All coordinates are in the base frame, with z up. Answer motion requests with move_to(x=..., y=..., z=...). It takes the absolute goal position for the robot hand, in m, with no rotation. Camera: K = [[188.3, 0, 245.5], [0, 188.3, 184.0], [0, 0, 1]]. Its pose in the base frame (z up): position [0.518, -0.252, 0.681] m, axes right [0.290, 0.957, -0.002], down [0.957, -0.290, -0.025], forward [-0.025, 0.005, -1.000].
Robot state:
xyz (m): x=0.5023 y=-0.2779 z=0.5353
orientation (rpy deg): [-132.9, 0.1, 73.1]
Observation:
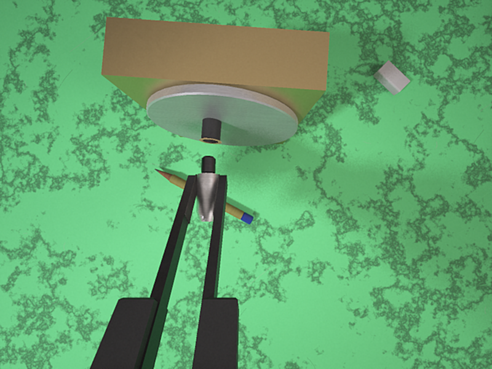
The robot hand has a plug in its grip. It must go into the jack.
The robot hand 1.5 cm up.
move_to(x=0.5023, y=-0.2779, z=0.5503)

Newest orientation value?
[-132.9, 0.1, 73.1]
